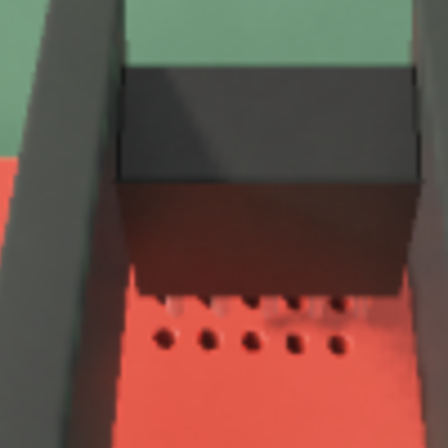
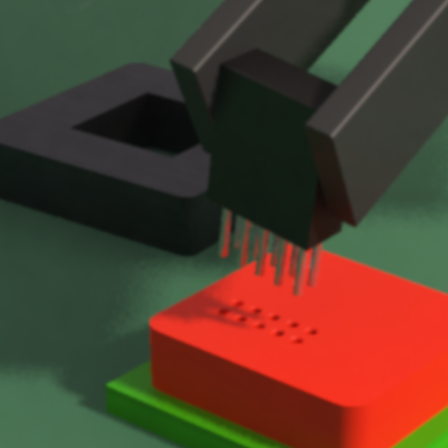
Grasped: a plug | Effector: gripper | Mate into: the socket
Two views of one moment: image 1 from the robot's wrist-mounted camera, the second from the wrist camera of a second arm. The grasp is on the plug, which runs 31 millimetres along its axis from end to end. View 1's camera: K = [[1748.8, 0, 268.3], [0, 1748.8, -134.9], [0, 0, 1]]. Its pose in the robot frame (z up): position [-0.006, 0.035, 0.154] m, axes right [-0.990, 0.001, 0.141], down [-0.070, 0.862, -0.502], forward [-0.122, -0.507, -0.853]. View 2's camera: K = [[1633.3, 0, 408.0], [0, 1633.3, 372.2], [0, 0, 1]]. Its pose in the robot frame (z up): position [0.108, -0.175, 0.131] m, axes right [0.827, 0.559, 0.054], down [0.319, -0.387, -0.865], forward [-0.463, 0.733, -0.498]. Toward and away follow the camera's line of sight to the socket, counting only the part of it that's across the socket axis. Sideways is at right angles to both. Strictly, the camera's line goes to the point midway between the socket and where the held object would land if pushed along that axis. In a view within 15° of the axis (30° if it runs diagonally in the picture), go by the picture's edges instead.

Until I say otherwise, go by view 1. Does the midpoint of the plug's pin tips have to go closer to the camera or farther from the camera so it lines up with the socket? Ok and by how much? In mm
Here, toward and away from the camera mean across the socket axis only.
0.1 mm closer

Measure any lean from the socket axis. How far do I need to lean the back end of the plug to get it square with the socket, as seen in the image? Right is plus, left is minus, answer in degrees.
8°
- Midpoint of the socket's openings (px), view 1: (253, 319)
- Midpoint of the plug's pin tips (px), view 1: (268, 286)
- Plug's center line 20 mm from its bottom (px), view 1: (268, 188)
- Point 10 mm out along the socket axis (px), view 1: (271, 282)
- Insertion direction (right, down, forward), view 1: [-0.14, 0.50, 0.85]
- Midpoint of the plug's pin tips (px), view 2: (266, 269)
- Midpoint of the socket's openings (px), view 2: (266, 321)
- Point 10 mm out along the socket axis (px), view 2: (267, 261)
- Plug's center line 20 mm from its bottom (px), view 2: (281, 149)
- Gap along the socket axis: 8.7 mm
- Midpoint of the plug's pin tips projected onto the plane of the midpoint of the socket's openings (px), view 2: (266, 321)
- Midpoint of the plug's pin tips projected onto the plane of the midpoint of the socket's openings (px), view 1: (253, 318)
